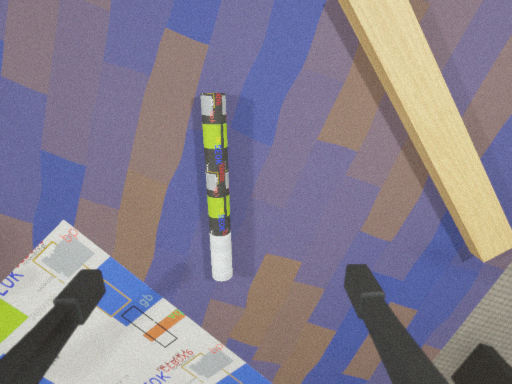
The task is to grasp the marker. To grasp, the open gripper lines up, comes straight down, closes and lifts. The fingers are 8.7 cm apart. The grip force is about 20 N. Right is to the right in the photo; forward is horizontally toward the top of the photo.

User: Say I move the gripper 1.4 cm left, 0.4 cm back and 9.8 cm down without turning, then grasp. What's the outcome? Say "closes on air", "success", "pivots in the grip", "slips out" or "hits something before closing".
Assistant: closes on air
